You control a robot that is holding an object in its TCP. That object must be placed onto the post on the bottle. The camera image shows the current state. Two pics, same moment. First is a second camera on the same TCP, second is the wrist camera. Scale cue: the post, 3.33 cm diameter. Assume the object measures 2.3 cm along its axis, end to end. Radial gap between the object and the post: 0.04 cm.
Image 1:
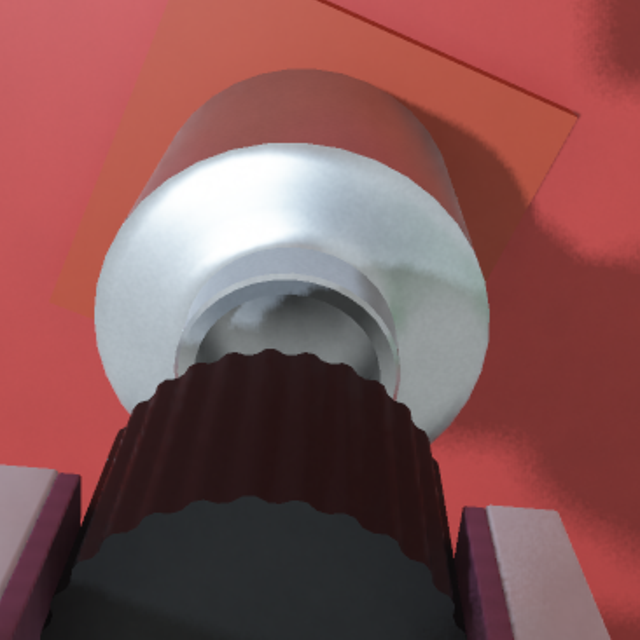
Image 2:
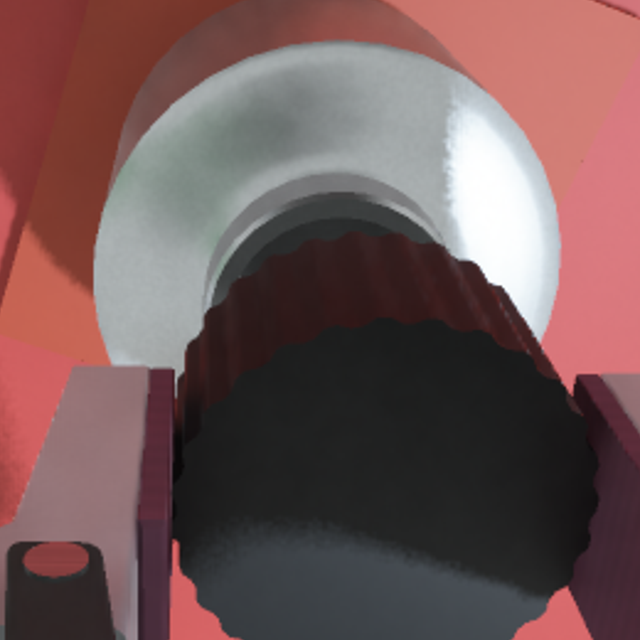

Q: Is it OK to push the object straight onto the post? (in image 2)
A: Yes. It's lined up and straight, so slide it straight on.
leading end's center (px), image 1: [273, 496]
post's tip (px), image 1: [287, 377]
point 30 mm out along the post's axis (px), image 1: [270, 531]
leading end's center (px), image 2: [355, 407]
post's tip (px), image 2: [333, 322]
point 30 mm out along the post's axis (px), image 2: [360, 428]
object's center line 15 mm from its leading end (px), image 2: [372, 473]
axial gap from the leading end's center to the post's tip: 24.7 mm
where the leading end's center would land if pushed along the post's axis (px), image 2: [334, 323]
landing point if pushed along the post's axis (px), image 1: [286, 376]
